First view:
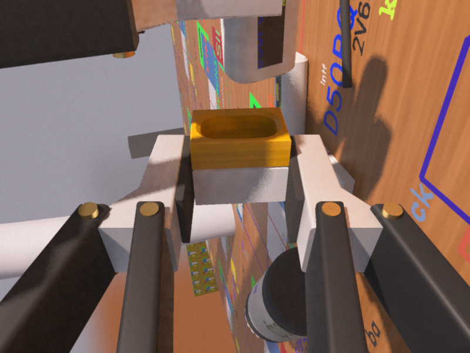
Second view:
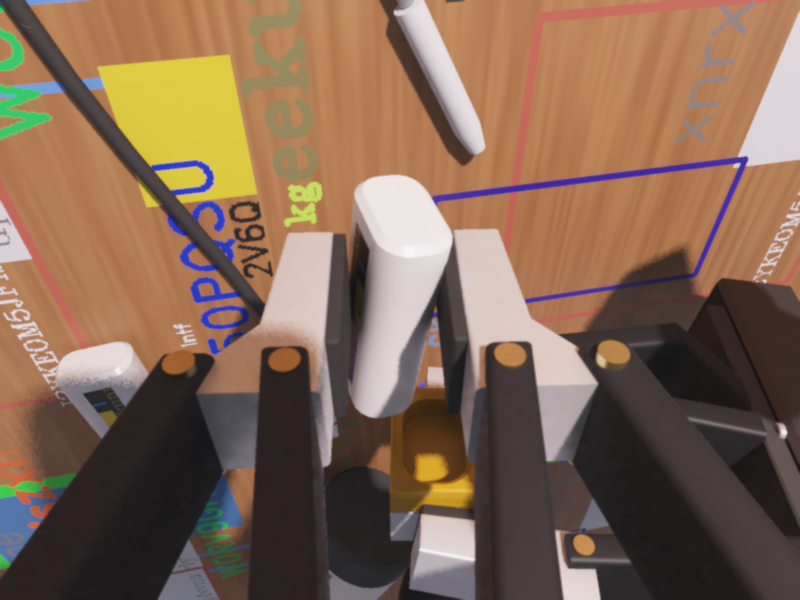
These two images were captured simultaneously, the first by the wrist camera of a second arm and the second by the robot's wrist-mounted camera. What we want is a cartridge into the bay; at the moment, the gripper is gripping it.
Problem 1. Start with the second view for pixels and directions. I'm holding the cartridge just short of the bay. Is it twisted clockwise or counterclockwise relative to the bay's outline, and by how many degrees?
Counterclockwise, 20 degrees.
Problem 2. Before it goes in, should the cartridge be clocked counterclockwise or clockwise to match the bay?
clockwise
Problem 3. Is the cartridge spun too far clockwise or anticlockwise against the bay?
anticlockwise
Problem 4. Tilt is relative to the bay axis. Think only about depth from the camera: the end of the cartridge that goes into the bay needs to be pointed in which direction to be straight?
Toward the camera
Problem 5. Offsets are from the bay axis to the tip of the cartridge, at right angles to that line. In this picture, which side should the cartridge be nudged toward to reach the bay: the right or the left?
It should be nudged toward the right.
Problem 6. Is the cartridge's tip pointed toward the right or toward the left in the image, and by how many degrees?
Toward the left, 8°
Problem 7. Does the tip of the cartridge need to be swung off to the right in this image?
Yes.
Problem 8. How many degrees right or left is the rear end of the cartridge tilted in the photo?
8° right.
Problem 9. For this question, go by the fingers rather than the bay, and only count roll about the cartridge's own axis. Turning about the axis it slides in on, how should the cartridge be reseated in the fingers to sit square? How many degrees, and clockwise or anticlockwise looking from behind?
18 degrees clockwise
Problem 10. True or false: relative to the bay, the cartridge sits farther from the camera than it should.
True
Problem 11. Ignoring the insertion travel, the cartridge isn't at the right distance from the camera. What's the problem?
It's too far from the camera.
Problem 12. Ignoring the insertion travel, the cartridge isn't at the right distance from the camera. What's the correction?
Bring it closer to the camera.
